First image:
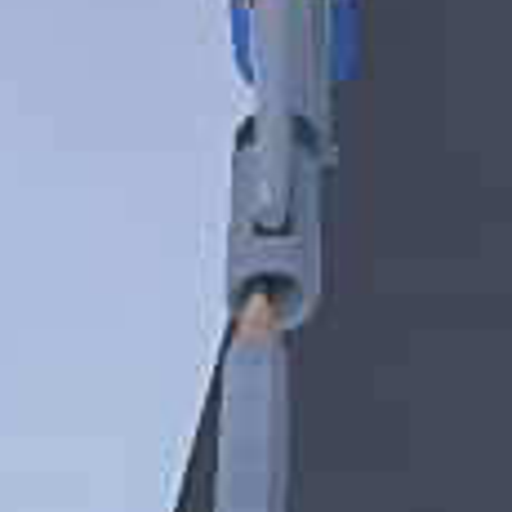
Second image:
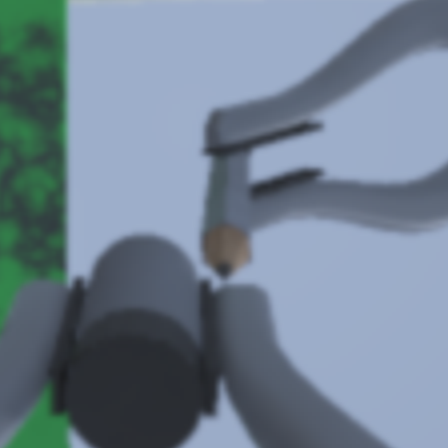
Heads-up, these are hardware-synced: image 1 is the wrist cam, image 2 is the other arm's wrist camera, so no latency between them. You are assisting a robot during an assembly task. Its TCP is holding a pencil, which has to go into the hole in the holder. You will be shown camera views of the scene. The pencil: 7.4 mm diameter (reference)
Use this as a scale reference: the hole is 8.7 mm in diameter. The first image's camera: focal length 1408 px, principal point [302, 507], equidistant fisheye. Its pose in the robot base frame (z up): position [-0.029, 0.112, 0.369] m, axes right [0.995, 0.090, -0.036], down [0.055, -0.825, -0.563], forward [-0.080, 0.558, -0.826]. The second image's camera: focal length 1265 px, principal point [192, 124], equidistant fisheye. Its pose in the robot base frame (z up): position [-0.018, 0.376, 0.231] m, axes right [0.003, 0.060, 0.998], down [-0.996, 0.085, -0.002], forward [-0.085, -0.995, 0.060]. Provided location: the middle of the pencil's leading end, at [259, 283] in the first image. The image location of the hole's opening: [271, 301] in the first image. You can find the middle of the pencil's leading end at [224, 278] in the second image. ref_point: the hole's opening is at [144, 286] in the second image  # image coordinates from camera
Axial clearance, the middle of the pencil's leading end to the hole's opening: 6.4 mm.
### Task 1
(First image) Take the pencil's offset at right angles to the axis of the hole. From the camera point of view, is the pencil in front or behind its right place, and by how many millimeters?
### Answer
In front, 9 mm
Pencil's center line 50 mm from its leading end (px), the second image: [229, 185]
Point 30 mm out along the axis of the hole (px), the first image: [267, 481]
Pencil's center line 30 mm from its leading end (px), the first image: [252, 465]
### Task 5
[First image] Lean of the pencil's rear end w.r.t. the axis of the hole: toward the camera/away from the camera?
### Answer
Toward
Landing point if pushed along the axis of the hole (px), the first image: [260, 248]
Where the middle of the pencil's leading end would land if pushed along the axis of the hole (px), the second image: [226, 294]
